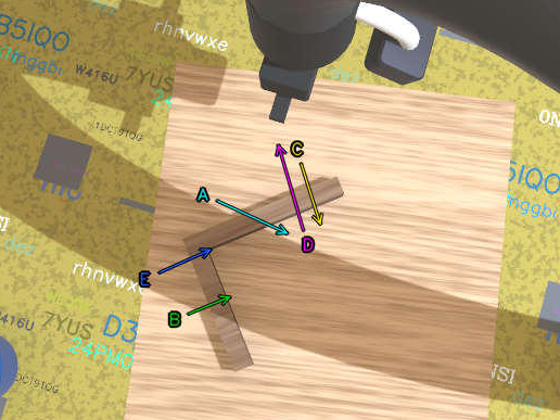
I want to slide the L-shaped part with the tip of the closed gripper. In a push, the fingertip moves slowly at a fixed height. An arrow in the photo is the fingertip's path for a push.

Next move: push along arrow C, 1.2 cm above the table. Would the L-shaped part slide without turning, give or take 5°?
No
